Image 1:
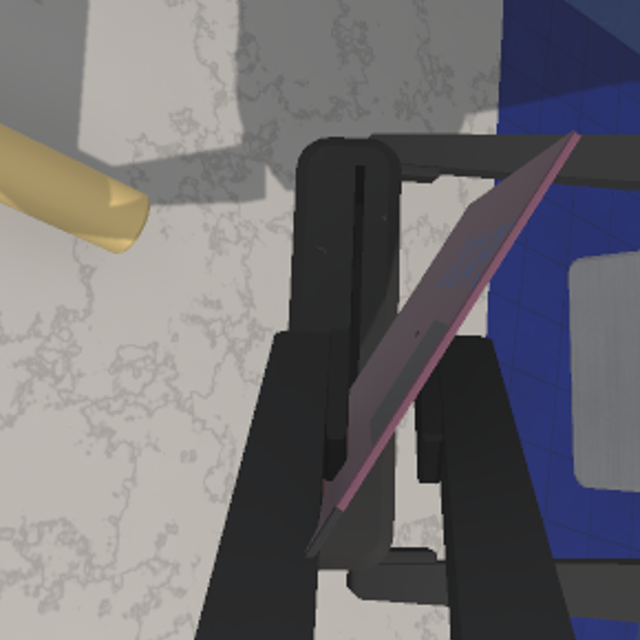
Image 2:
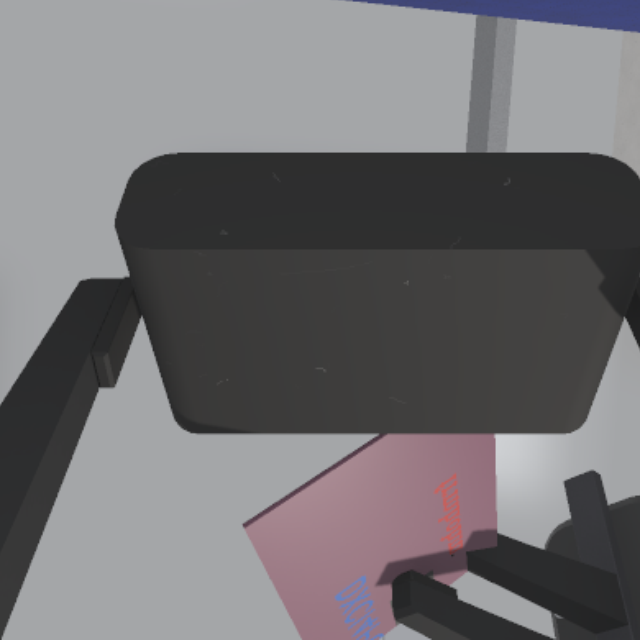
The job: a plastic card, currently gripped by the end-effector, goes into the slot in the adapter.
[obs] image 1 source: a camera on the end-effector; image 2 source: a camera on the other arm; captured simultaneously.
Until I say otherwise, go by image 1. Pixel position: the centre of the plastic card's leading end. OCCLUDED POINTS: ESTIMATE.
(387, 335)

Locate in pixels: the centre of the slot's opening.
(355, 315)

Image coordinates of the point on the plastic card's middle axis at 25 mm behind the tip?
(392, 343)

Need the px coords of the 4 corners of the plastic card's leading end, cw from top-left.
(464, 211), (468, 214), (307, 465), (302, 462)

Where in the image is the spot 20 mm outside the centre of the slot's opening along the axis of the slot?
(355, 303)

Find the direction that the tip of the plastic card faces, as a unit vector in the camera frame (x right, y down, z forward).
[-0.02, 0.15, 0.99]

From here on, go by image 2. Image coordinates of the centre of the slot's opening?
(356, 401)

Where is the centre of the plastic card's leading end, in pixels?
(375, 438)

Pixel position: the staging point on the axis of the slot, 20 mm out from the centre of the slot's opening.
(356, 455)

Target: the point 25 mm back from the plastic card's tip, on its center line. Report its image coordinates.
(389, 501)

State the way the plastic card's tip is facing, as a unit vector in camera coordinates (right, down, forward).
[-0.13, -0.76, -0.64]

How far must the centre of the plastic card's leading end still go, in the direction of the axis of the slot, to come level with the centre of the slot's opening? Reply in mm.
3.0 mm

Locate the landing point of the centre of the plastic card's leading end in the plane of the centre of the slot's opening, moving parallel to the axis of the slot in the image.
(375, 430)

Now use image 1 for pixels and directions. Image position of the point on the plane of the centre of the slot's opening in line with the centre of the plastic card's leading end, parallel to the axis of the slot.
(387, 337)

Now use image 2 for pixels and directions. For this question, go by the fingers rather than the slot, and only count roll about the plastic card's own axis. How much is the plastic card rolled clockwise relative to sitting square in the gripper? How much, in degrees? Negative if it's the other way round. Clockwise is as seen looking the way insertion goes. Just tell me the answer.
32

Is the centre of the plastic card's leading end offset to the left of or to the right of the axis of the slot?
Right

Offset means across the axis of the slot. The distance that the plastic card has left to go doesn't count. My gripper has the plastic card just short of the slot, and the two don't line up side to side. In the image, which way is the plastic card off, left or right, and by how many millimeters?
Right, 3.6 mm

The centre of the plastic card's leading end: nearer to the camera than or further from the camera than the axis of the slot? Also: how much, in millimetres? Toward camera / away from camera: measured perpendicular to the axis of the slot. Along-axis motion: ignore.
5.6 mm nearer

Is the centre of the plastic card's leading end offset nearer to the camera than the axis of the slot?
Yes

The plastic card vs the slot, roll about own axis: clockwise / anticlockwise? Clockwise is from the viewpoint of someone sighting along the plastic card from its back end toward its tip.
Clockwise
